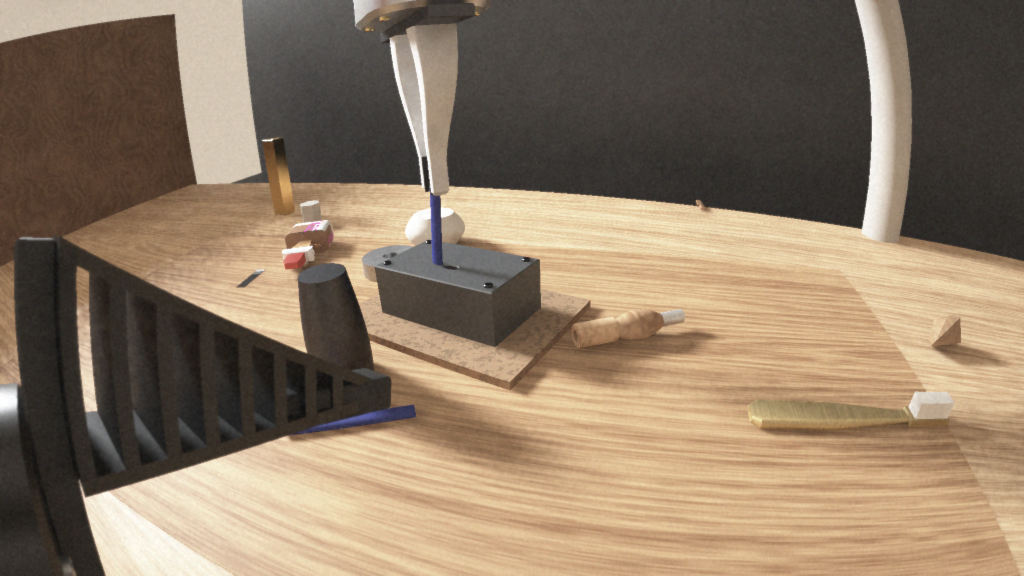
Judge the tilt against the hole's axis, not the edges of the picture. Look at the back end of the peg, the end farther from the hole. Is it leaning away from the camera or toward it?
Toward it
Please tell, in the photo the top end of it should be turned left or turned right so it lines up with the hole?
left
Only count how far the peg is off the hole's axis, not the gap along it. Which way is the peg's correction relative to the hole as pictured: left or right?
Right
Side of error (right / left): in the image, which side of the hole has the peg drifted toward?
Left
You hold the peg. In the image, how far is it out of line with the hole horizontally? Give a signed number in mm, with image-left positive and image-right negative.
+7 mm
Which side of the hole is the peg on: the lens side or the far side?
the far side
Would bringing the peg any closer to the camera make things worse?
No
